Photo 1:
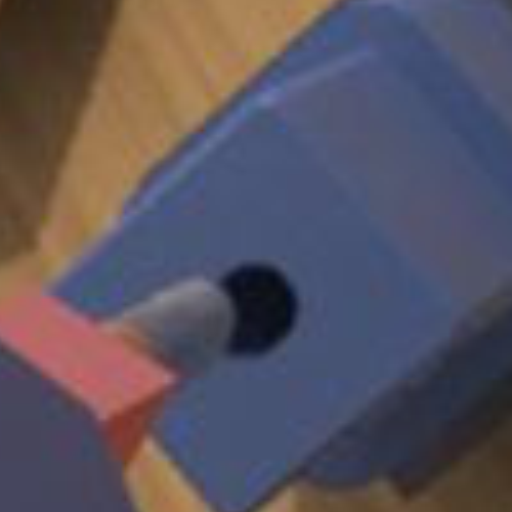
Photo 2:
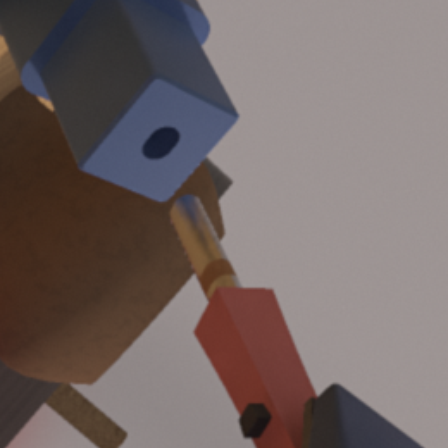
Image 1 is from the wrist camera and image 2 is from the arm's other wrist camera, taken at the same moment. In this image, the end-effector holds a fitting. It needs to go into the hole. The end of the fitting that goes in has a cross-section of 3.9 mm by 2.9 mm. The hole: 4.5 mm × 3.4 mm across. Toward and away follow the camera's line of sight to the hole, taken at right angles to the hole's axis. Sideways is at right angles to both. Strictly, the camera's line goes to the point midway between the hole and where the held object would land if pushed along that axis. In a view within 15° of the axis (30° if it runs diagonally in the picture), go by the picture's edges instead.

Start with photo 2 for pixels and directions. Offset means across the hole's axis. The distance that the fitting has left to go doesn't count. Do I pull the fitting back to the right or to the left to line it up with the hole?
right

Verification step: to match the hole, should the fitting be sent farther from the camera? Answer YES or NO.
NO

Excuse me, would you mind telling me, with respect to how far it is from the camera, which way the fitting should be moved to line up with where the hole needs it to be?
Nearer the camera

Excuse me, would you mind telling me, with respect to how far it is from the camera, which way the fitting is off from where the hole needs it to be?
Too far from the camera

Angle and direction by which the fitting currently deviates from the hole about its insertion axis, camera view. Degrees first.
18.5° counterclockwise

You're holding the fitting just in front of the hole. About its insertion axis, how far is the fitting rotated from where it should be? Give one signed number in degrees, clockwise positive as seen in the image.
-18.5°
